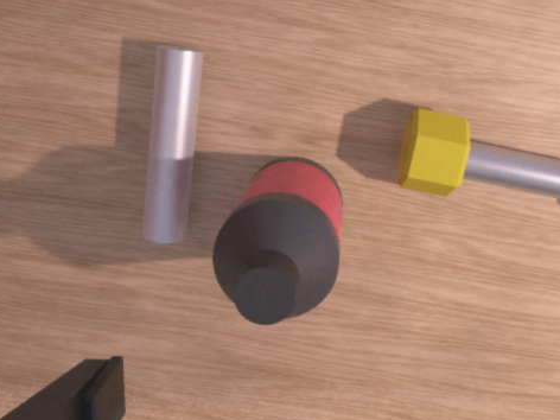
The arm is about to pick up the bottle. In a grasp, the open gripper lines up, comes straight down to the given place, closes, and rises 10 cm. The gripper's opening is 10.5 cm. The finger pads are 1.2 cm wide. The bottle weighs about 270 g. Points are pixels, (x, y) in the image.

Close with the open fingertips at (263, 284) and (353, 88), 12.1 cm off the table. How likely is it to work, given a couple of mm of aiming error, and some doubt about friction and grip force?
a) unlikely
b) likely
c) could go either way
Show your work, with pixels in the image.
Way in: a finger hits the bottle at (266, 314).
Answer: a
